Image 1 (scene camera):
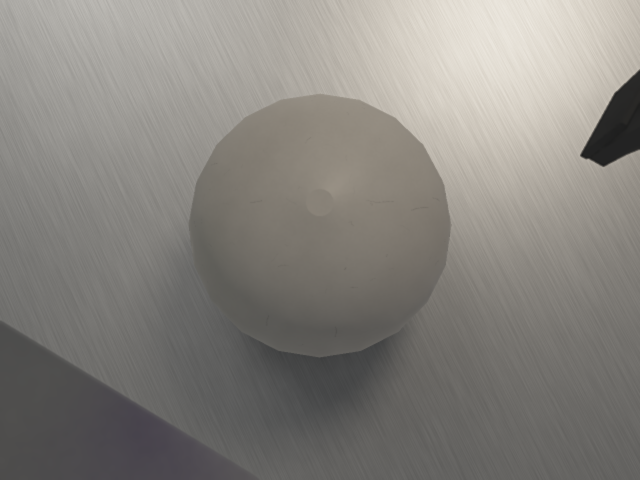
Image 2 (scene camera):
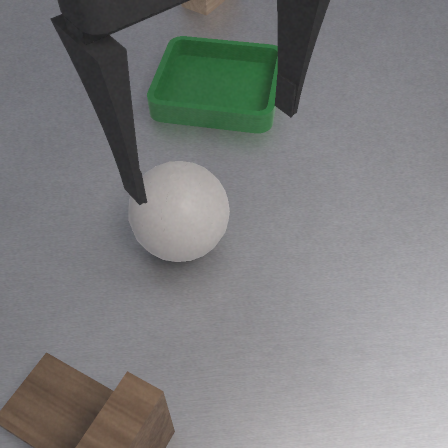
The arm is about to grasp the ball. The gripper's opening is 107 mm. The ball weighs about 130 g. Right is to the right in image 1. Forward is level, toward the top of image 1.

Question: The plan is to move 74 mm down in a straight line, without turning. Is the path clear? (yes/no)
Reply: yes
